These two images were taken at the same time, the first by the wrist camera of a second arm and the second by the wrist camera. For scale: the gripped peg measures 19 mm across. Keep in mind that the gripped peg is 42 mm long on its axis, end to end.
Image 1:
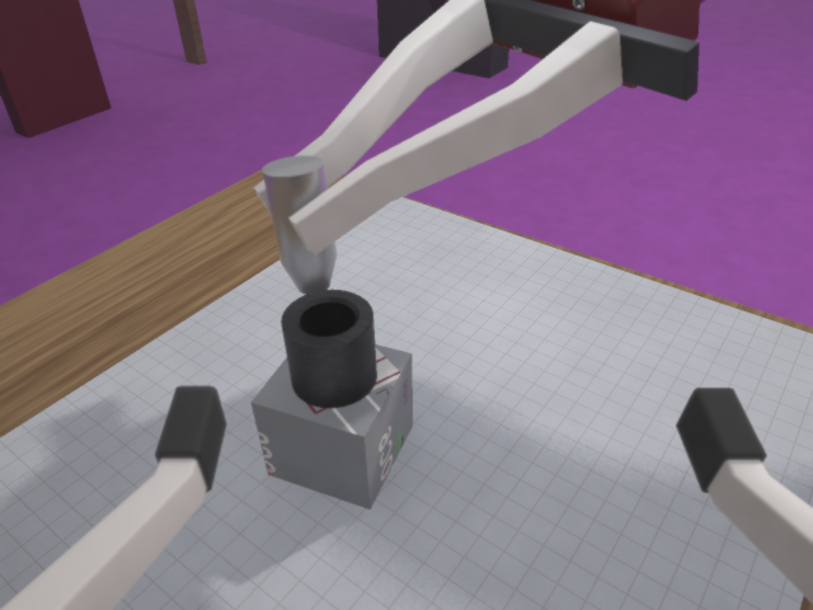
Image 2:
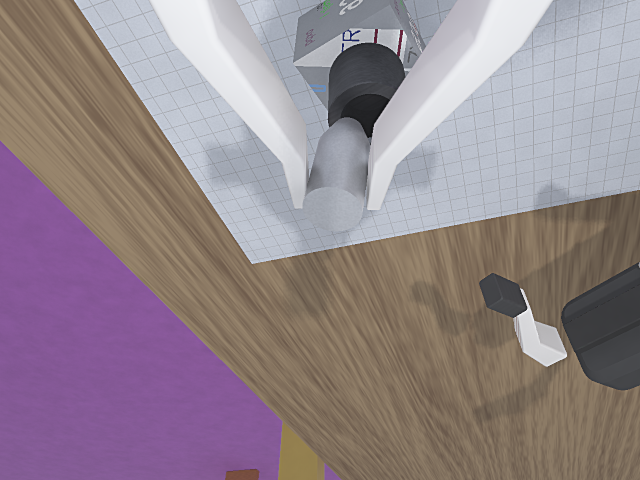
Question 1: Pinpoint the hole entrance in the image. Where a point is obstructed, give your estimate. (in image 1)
[327, 316]

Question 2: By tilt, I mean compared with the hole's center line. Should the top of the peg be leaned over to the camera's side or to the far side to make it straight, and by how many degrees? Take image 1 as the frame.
To the camera's side, 7 degrees.

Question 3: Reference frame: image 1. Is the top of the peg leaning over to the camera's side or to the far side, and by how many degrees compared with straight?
To the far side, 7 degrees.

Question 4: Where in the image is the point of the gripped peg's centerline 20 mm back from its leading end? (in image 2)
[341, 164]

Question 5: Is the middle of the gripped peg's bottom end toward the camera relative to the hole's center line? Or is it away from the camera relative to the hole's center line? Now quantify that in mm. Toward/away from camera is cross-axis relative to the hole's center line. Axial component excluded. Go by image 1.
7 mm away

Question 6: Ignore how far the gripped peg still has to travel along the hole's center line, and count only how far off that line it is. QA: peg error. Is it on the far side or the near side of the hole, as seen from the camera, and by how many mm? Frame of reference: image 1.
Far side, 7 mm

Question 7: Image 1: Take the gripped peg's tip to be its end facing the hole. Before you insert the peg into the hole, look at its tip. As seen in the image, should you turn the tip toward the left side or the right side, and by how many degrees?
The left side, 2 degrees

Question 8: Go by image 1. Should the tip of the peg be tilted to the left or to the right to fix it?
The tip should be tilted to the left.

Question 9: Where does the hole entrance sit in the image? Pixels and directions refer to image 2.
[369, 119]

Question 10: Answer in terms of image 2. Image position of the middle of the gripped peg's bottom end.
[347, 130]

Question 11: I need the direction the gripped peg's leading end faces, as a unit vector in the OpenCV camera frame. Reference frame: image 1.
[0.09, 0.85, 0.52]

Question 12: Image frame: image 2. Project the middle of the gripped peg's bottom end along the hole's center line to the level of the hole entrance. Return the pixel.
[347, 118]

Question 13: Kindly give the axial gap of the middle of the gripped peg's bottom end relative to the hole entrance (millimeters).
8

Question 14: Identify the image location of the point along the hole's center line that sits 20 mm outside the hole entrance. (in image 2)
[371, 152]

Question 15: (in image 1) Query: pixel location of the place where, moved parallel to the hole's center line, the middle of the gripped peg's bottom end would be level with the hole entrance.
[316, 303]

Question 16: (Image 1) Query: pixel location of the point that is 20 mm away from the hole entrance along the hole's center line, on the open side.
[321, 267]

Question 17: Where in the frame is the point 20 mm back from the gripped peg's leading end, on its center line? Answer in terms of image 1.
[304, 232]

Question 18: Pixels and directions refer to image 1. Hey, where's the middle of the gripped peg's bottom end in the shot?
[314, 286]

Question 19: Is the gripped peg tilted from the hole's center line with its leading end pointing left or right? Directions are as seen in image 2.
Right

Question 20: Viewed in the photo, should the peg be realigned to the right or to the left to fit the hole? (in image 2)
Right

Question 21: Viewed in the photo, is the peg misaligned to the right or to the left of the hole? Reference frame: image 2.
Left
